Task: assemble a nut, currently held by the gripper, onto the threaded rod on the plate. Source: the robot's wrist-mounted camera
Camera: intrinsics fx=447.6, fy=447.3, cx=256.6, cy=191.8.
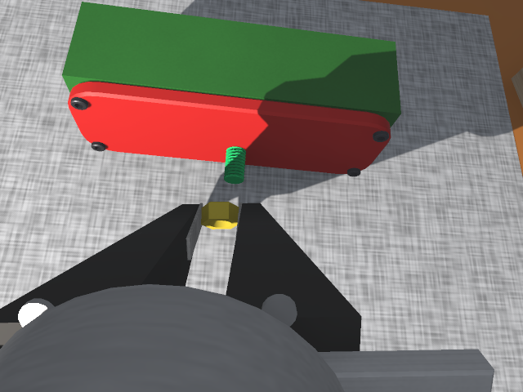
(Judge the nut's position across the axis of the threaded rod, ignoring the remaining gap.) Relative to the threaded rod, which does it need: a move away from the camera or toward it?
toward

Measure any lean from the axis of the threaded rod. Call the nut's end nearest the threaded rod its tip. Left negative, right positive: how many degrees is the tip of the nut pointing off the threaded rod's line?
-4°

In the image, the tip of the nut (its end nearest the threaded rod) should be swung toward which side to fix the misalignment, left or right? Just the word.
right

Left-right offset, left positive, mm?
4.2 mm

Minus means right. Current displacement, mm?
4.2 mm
